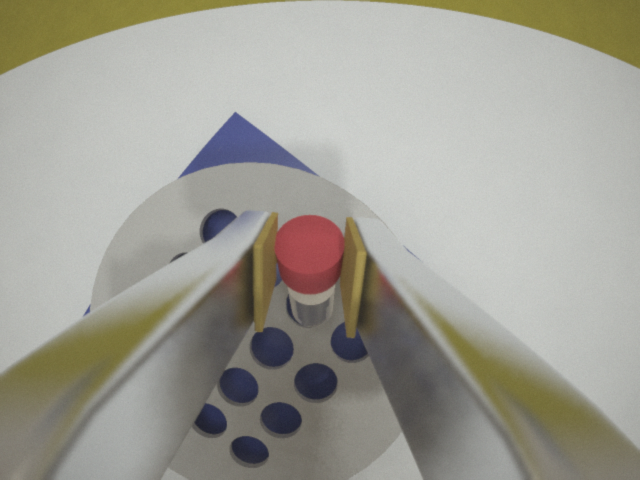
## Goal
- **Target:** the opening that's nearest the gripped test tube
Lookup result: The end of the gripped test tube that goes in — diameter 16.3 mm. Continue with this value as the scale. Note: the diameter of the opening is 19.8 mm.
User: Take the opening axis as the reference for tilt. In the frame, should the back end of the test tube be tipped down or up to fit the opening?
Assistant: down

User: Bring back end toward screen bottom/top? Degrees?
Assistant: Toward screen bottom, 30°

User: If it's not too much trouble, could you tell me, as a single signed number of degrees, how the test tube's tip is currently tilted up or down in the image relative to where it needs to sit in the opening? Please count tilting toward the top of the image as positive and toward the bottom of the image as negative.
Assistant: -30°

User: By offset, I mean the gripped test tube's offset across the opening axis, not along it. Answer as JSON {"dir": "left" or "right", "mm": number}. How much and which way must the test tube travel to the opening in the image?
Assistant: {"dir": "left", "mm": 2.0}

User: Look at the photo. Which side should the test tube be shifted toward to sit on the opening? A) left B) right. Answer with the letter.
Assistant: A

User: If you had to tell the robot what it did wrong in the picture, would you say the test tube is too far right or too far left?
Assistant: I'd say it's too far right.
